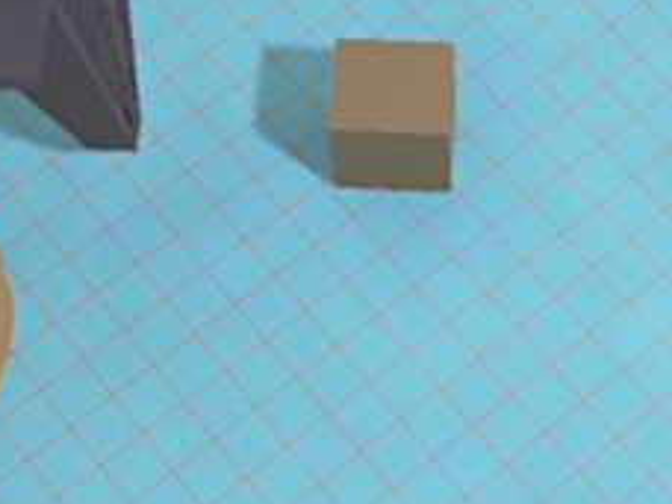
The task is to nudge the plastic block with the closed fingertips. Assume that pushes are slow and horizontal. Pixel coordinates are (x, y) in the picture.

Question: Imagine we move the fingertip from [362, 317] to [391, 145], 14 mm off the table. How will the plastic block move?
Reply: It slides along with almost no turn.
